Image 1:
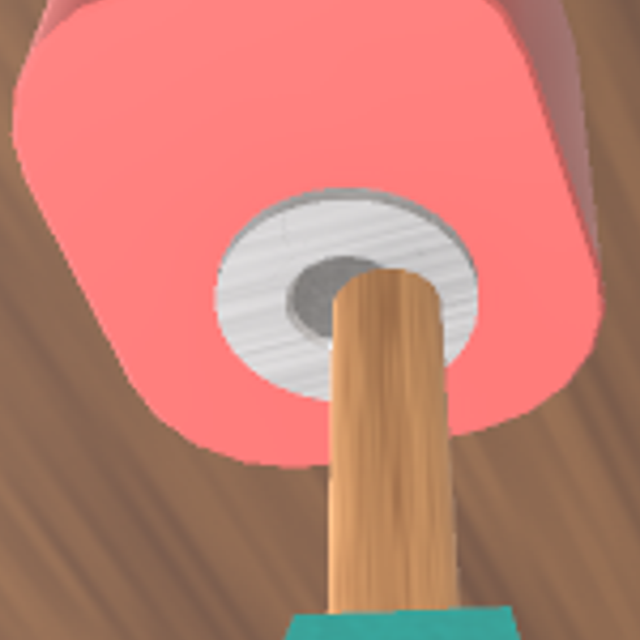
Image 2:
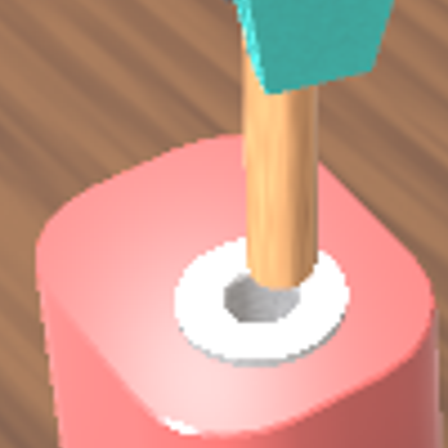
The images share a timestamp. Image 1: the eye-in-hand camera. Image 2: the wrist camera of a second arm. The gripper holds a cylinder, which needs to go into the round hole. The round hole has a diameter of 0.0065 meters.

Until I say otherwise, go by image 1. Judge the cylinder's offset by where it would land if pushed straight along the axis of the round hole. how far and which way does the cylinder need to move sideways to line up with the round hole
2.3 mm left
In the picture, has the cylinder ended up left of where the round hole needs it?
No
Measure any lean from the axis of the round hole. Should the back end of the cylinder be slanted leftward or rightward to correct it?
It should be slanted leftward.
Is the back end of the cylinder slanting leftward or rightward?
It slants rightward.
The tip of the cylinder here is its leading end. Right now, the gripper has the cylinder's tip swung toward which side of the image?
Left
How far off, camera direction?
1.4 mm too close to the camera.
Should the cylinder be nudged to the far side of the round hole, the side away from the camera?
Yes
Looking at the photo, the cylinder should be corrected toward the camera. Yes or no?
No
